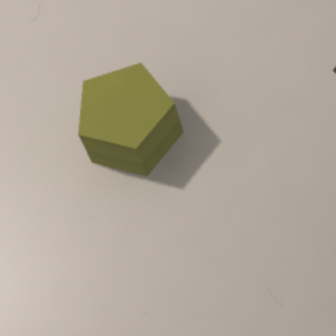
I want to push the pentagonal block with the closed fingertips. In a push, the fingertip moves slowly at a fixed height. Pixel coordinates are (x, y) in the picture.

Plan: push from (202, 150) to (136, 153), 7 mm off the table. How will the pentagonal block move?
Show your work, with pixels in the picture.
In the picture, it goes mostly left.
The center of mass is at (128, 120). Projected to the push's height, it's at (131, 128).
The push's line passes below the center of mass.
Pushing left, below the center of mass, turns it clockwise.
Answer: It slides, and turns clockwise by about 20° (seen from above).
